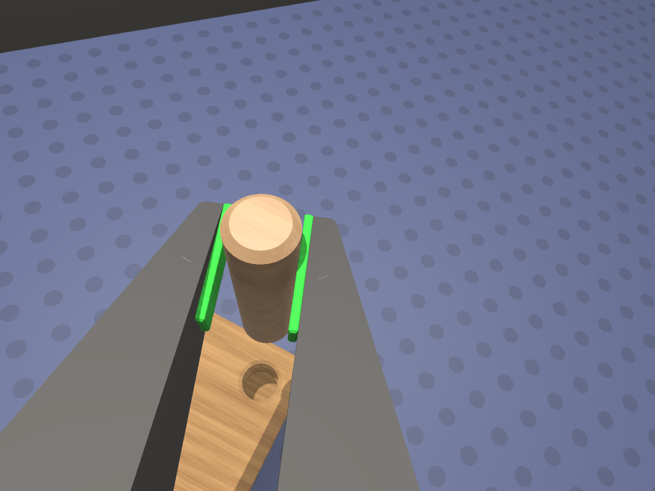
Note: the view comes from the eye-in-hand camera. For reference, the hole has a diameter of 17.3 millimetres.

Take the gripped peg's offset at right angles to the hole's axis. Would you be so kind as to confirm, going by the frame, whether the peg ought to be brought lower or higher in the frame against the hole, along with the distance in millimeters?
Lower, 5.6 mm
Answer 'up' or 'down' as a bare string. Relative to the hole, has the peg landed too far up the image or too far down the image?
up
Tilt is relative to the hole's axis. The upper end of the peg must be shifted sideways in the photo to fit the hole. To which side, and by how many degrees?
Right, 2°
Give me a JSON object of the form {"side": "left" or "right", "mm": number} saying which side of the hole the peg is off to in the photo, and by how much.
{"side": "right", "mm": 2.4}
